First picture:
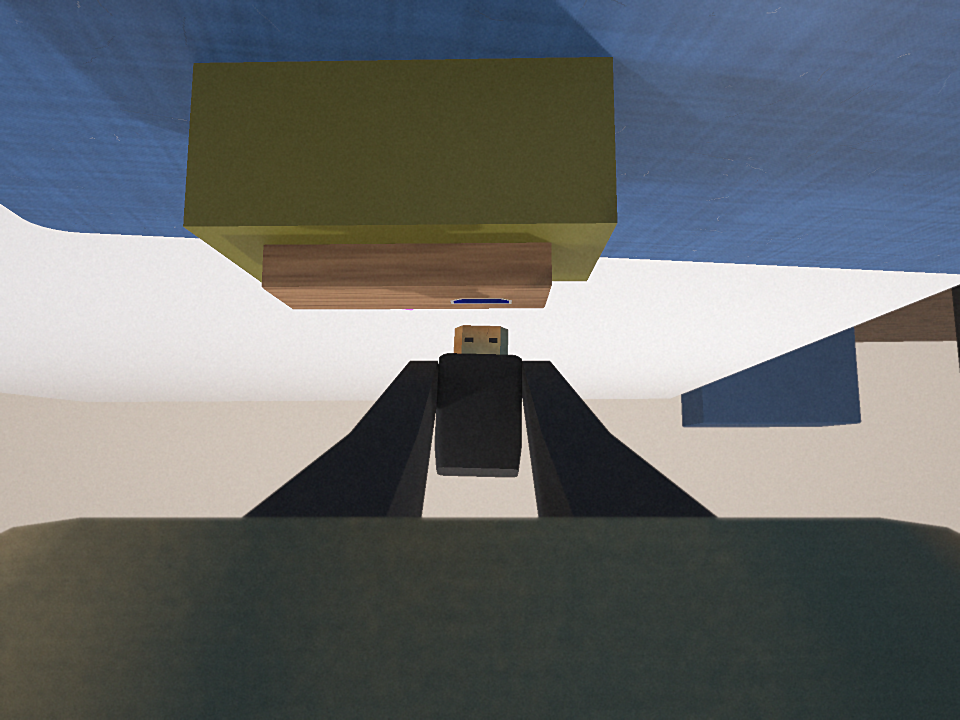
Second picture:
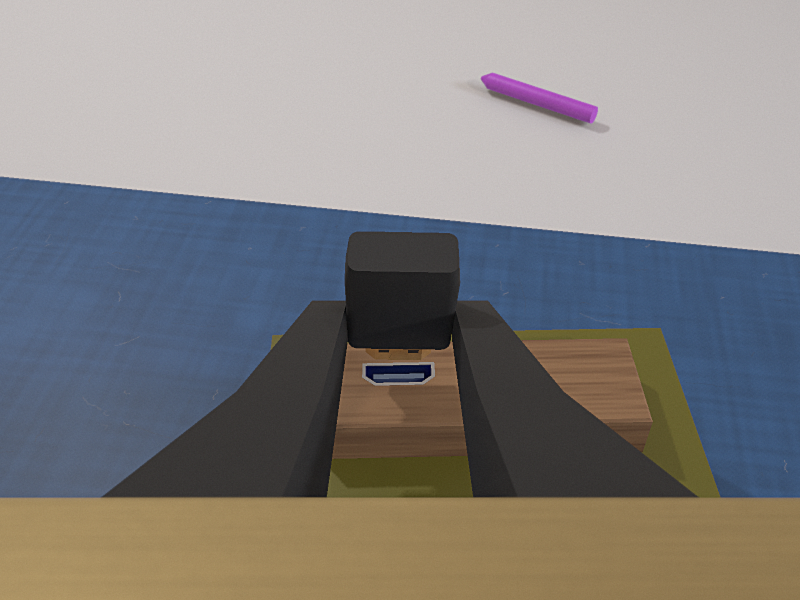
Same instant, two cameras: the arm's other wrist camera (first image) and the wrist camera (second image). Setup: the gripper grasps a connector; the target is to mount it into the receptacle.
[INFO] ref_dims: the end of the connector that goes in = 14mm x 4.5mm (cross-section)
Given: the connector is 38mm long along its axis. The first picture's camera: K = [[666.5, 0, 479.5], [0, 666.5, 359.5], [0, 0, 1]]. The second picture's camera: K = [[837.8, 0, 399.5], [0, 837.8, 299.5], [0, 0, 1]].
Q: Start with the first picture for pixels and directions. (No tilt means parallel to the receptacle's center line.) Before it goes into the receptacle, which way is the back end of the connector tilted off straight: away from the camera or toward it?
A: The back end is tilted 16° toward the camera.
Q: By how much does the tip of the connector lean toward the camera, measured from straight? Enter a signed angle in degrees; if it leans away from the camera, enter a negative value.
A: -16°
